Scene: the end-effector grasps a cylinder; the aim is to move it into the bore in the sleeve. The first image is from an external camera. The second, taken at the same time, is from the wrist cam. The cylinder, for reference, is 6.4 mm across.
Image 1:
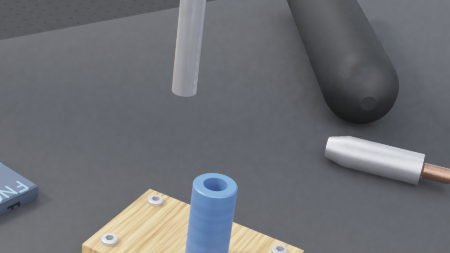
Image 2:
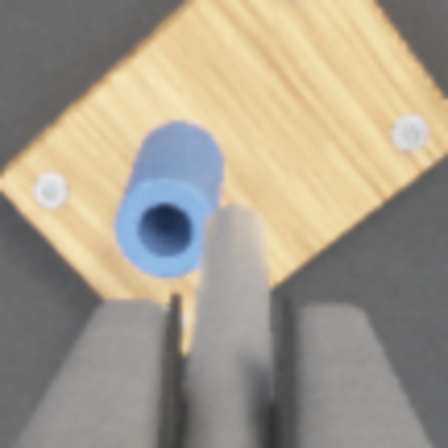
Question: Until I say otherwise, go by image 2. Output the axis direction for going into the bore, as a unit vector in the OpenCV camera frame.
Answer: [0.05, -0.54, 0.84]
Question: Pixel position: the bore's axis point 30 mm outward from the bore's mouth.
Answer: (141, 337)
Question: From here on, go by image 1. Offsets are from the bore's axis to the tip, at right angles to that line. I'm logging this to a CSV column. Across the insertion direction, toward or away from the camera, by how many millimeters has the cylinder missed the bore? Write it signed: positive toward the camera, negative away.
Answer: -4.7
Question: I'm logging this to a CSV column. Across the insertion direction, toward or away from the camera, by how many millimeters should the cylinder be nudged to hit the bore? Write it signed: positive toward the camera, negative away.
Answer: 4.7
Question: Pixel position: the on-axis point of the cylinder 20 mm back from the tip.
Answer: (191, 19)
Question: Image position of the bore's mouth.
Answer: (215, 184)
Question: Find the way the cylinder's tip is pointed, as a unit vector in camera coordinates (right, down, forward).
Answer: [-0.11, 0.88, 0.47]
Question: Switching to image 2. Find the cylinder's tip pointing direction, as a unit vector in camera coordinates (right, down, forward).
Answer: [0.03, -0.54, 0.84]
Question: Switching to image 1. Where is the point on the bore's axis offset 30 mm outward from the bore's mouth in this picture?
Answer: (228, 84)
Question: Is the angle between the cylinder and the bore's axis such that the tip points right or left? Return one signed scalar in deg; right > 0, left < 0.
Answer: 0
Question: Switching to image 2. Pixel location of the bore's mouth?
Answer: (165, 230)
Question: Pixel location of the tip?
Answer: (234, 236)
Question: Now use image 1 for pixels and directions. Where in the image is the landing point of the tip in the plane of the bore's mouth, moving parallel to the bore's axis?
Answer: (175, 170)
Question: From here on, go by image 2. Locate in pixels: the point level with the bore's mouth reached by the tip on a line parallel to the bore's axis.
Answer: (240, 161)
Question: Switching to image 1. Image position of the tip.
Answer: (184, 91)
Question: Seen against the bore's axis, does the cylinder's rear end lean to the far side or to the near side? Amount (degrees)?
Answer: far side, 1°
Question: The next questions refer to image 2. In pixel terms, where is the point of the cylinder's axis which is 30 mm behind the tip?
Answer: (229, 375)
